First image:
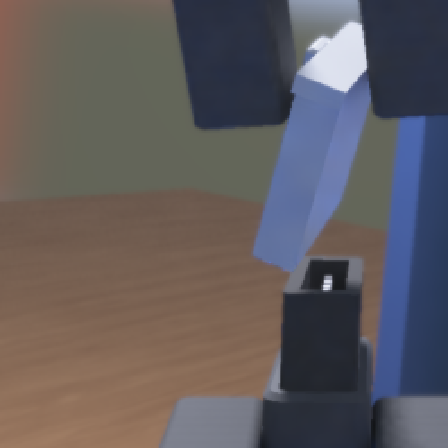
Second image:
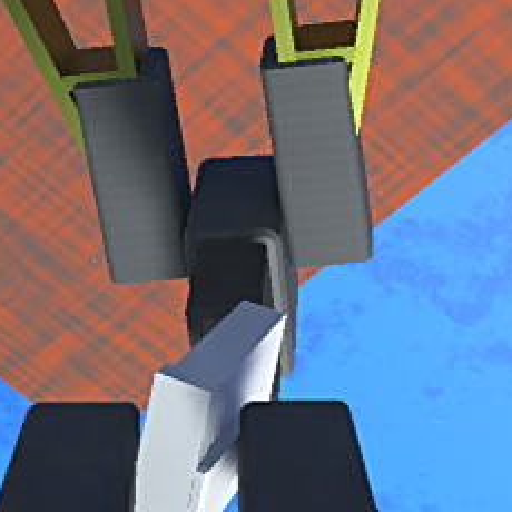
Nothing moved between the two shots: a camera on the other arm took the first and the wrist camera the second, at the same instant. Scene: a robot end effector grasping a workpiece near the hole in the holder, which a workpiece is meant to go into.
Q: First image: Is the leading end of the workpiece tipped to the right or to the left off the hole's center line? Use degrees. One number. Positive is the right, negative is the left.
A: -12

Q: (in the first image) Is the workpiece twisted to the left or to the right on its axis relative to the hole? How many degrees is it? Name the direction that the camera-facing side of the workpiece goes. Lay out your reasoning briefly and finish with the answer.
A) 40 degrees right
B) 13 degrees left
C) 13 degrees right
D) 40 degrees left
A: Across its leading end, its midline runs from (279, 220) to (318, 236)
Matched to the hole, that would run from (278, 222) to (319, 233)
So it's rolled about 13° to the left
=> B

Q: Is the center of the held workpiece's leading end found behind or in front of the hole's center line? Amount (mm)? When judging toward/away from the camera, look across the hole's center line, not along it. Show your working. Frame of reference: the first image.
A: The first image: leading end at (298, 228), hole at (326, 273)
The second image: leading end at (250, 380), hole at (232, 376)
Let g be the gap along the axis, d the offset away from the first image's camera, and s the offset to the right in the first image
s ≈ -3.2 mm
In the first image it looks 4.5 mm out along the axis: 0.98 g + 0.21 d = 4.5
In the second image it looks 0.2 mm out along the axis: 0.72 g + 0.68 d + 0.18 s = 0.2
Solving: g = 5.6 mm, d = -4.8 mm
=> 4.8 mm in front

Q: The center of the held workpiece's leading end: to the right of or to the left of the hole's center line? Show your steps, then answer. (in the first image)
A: Leading end at (298, 228), hole at (326, 273)
Gap along the axis ≈ 5.7 mm
Pushed straight in, it lands at (296, 283)
Its miss has a component of 29.7 px to the left
Scale that way ≈ 9.22 px/mm
Offset = 29.7 / 9.22 = 3.2 mm
=> Left

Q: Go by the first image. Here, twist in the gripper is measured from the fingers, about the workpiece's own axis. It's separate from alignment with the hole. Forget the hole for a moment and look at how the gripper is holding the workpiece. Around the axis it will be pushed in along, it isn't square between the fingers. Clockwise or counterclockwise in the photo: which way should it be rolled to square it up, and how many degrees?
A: counterclockwise, 10 degrees

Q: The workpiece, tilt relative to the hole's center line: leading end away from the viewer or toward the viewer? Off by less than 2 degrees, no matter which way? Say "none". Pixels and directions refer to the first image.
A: Away

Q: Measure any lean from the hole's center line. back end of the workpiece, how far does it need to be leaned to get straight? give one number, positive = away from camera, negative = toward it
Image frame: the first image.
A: +26°
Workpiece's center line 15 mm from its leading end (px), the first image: (333, 106)
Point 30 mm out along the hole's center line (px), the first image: (337, 5)
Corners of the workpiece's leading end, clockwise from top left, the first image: (304, 187), (340, 202), (292, 275), (251, 257)
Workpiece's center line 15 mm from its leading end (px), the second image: (191, 449)
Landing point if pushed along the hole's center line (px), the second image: (254, 337)

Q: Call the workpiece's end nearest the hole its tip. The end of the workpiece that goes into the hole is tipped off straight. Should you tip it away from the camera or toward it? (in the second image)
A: toward

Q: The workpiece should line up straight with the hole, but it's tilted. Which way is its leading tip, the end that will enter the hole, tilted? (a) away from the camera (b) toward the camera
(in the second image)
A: a

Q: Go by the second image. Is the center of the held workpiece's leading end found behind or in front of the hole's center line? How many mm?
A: 5.5 mm in front
